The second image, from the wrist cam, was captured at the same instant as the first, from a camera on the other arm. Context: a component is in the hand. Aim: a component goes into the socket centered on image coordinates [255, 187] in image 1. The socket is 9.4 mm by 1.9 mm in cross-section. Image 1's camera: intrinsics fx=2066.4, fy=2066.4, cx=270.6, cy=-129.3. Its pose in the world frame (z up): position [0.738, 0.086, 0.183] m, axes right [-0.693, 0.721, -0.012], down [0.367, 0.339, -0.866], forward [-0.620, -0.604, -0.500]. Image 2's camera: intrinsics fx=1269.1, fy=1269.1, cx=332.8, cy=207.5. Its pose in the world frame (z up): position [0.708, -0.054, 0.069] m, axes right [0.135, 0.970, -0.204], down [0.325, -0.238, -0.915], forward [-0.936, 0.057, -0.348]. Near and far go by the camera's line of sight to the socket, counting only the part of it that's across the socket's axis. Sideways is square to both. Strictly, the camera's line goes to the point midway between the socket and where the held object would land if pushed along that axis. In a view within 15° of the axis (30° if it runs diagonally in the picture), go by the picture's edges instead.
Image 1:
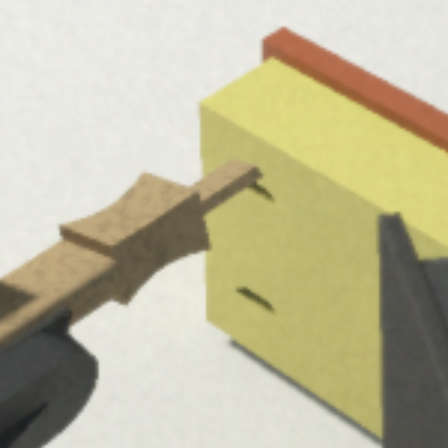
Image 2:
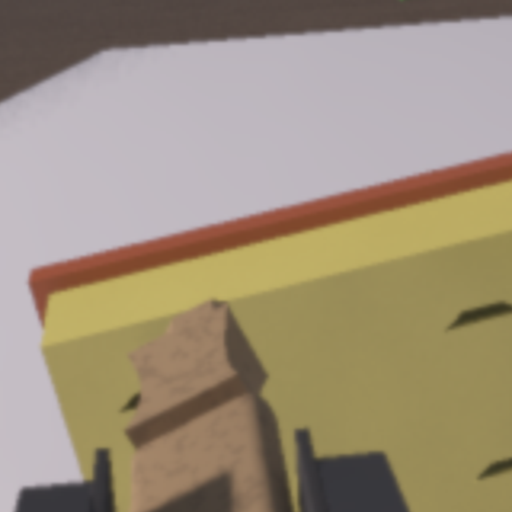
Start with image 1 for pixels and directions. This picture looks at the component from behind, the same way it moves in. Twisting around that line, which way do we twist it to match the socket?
Clockwise.
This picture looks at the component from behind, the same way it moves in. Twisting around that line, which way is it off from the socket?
Counterclockwise.
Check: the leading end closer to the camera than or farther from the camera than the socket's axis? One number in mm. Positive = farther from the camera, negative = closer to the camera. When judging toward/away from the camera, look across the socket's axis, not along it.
-14
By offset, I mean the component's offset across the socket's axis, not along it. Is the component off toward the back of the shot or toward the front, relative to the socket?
Toward the front
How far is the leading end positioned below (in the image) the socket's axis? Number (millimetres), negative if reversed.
-3
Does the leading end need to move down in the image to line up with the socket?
Yes
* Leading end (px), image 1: (245, 165)
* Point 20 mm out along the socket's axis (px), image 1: (147, 259)
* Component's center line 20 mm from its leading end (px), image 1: (130, 240)
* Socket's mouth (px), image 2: (157, 395)
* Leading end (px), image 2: (194, 312)
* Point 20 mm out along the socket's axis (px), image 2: (158, 493)
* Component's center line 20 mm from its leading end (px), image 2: (201, 406)
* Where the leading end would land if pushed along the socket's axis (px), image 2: (191, 279)
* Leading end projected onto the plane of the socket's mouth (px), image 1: (291, 135)
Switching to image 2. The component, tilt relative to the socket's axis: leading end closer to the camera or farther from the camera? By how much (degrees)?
0 degrees
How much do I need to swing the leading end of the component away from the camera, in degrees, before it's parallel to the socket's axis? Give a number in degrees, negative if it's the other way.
0
